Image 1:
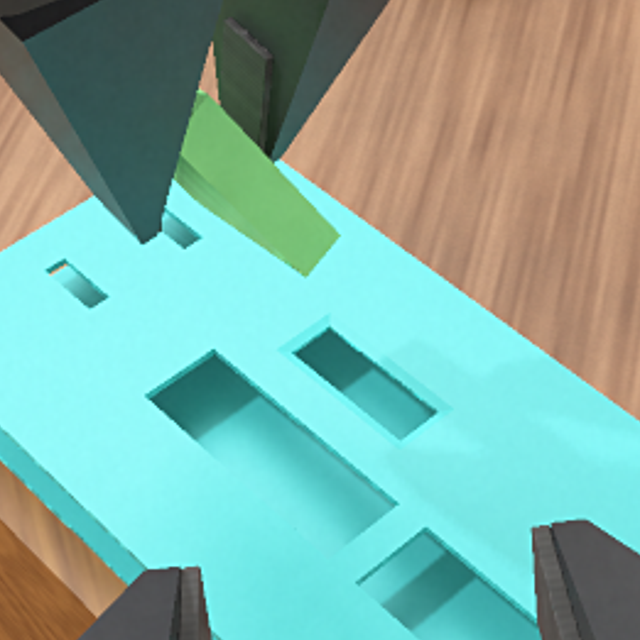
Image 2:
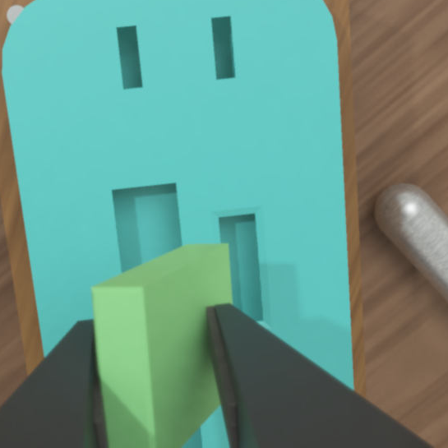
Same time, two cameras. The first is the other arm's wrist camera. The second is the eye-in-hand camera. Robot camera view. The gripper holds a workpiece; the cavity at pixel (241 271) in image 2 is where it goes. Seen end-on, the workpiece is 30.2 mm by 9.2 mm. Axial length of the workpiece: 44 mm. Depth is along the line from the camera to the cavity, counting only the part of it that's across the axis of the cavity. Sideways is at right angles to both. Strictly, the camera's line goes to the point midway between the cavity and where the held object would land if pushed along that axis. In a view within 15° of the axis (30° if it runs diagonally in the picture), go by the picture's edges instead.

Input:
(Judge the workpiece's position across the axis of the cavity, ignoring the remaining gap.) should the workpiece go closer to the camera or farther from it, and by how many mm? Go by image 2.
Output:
farther from the camera, 9.9 mm
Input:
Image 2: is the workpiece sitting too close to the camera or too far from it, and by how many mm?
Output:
too close to the camera, 9.9 mm
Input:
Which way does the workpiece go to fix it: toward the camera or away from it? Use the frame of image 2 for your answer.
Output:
Away from the camera, 9.9 mm.
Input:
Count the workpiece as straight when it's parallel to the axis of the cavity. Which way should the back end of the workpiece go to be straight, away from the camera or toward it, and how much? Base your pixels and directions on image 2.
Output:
Away from the camera, 15 degrees.
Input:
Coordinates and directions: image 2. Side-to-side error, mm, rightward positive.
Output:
-10.0 mm
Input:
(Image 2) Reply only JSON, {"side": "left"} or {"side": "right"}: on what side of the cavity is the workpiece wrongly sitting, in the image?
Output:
{"side": "left"}
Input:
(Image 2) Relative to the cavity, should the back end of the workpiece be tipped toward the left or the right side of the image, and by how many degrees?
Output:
Toward the right side, 22 degrees
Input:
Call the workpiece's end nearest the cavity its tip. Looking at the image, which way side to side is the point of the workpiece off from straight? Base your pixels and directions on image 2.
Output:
Right
